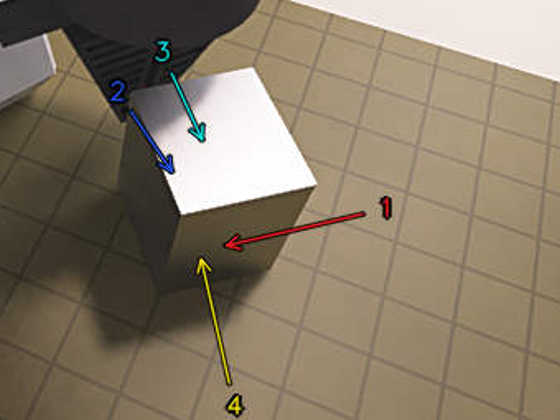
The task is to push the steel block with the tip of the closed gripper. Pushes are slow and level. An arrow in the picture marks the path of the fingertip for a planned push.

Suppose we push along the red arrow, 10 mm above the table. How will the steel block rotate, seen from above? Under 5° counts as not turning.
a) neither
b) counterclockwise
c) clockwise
c
